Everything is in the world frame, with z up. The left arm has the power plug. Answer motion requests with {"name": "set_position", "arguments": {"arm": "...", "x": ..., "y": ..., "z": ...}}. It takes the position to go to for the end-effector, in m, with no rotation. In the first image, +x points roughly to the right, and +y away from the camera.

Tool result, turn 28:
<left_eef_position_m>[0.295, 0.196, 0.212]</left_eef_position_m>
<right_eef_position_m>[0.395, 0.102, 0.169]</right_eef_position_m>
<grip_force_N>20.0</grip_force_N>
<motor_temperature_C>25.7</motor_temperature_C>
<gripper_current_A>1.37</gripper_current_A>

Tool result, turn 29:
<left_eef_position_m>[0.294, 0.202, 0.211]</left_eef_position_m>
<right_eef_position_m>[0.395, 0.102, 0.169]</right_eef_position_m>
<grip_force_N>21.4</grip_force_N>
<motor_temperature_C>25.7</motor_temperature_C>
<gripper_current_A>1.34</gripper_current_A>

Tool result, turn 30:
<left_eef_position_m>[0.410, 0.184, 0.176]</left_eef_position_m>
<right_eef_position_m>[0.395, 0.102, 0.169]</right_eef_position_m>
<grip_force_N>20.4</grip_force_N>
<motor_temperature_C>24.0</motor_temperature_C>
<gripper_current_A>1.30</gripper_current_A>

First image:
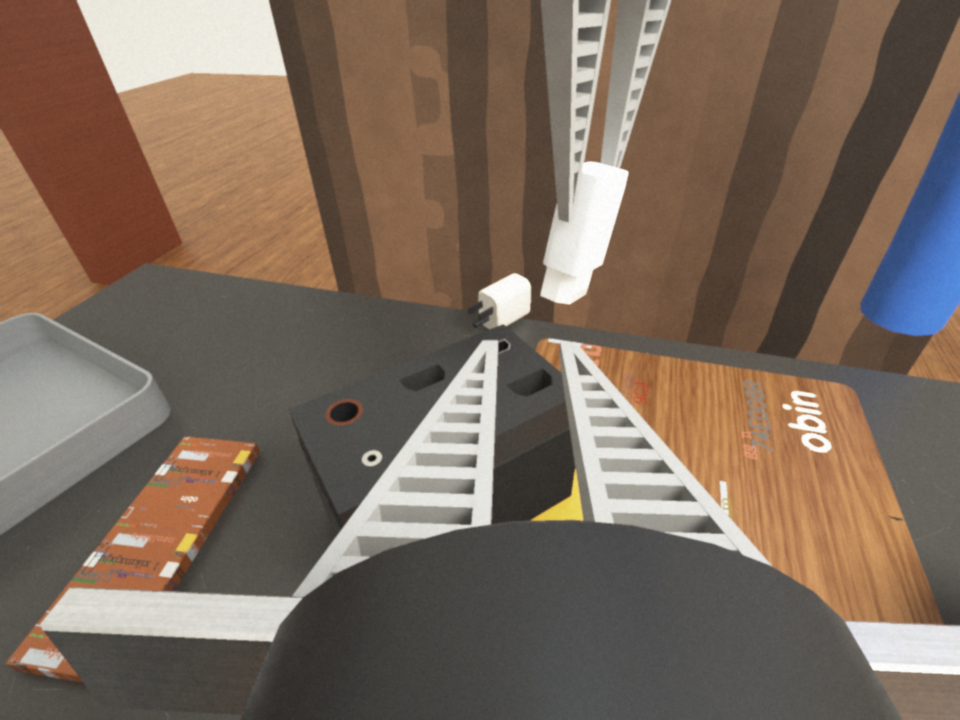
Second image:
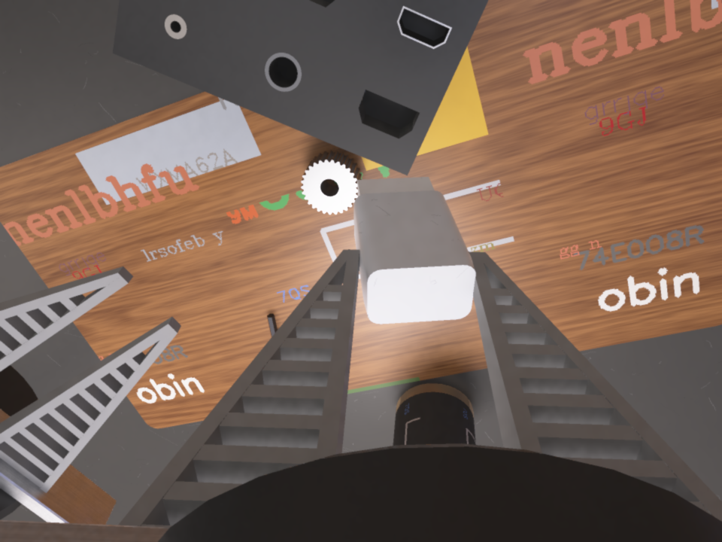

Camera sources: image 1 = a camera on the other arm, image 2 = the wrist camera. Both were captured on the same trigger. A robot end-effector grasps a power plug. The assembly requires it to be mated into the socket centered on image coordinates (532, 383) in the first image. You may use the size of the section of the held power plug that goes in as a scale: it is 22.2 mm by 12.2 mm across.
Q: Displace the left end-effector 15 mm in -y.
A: {"name": "set_position", "arguments": {"arm": "left", "x": 0.410, "y": 0.169, "z": 0.176}}

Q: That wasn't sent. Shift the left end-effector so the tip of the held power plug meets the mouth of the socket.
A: {"name": "set_position", "arguments": {"arm": "left", "x": 0.398, "y": 0.184, "z": 0.124}}
